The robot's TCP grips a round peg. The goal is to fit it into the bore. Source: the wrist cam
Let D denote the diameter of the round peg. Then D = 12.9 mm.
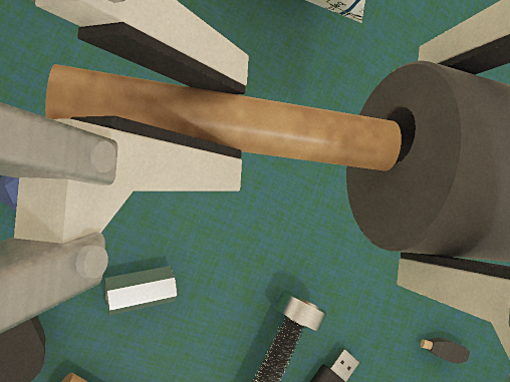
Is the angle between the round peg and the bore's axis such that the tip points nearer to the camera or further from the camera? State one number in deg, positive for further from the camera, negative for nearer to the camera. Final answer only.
-7
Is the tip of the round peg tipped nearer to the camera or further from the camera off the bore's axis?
nearer
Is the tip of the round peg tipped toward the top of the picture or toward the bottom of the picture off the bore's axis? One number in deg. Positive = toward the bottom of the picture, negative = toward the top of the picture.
-2
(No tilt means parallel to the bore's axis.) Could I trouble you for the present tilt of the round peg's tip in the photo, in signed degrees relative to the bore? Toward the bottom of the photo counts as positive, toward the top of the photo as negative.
-2°
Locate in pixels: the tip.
(388, 146)
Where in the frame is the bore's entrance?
(395, 135)
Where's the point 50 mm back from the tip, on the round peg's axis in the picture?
(191, 116)
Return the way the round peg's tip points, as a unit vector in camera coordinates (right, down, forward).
[0.95, 0.12, 0.29]
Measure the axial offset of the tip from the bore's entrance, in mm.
1 mm
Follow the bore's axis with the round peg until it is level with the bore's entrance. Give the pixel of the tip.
(391, 146)
